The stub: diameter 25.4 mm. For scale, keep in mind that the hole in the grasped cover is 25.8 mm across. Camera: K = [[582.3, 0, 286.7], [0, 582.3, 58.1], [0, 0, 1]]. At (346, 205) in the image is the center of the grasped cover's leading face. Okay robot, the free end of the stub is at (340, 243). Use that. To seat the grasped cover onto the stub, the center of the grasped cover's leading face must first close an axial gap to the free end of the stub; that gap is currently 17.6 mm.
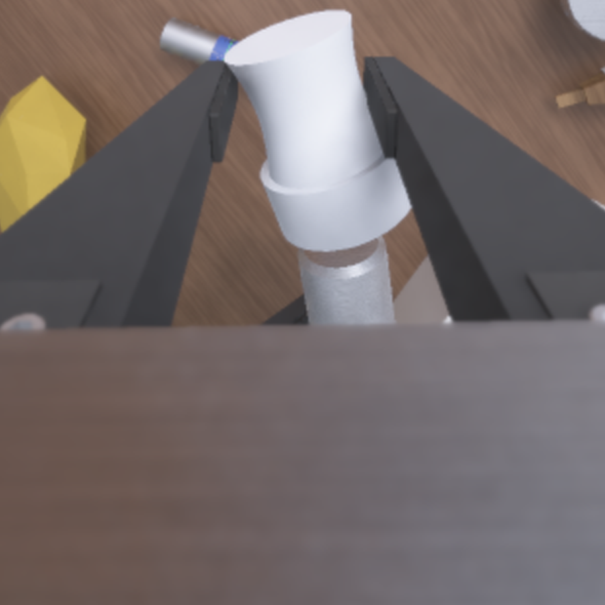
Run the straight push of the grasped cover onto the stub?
Not yet. Tilt the grasped cover's back end 10° right, pivoting on its leading end. Move the grasped cover 3.1 mm left and 9.1 mm to the far side. Then guide it straight on.
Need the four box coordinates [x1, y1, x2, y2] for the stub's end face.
[303, 222, 378, 267]
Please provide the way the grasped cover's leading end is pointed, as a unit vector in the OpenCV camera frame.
[0.32, 0.90, 0.28]
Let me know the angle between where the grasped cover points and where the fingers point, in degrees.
90
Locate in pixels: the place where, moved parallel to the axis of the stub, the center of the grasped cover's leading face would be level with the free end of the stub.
(354, 262)
